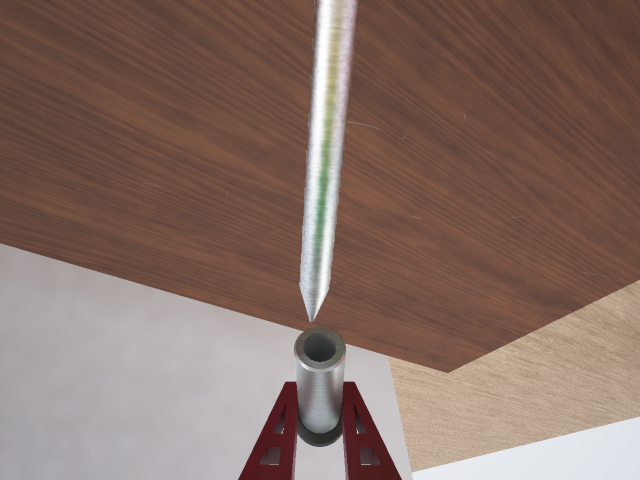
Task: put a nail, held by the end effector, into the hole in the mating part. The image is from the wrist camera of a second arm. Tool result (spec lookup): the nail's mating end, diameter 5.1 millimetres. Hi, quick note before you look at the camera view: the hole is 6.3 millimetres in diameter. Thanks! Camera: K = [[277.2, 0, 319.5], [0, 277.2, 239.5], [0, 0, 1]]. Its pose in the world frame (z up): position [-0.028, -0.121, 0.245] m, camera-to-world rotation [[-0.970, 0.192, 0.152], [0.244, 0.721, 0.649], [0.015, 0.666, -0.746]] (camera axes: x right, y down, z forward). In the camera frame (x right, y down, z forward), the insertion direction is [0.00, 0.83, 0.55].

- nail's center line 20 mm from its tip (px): (320,217)
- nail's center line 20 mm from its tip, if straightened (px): (309,225)
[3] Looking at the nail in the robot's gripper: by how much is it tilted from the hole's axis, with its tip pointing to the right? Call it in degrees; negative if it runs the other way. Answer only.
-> -4.5
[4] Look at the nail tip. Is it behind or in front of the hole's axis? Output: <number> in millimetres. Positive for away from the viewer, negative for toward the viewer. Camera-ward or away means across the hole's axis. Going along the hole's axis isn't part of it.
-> 1.8
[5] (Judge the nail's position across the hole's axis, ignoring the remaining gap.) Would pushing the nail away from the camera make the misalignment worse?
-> Yes
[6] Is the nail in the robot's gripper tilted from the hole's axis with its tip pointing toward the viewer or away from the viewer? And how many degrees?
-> 8.3° toward
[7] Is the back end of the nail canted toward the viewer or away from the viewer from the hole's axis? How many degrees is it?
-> 8.3° away
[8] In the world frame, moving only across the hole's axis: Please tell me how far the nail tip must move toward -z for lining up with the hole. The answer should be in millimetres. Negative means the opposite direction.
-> -1.8
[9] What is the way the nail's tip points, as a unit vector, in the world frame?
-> [0.31, 0.91, 0.28]
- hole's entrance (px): (319,346)
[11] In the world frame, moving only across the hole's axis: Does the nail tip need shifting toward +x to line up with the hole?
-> no
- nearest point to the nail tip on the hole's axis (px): (319,328)
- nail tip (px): (311,320)
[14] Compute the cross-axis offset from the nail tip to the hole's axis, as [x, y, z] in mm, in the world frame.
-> [-1.5, 0.1, 1.8]
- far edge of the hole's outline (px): (319,332)
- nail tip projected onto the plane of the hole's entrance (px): (312,338)
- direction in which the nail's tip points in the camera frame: [-0.08, 0.90, 0.43]
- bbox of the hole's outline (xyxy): [303, 332, 336, 361]
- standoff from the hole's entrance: 5.0 mm
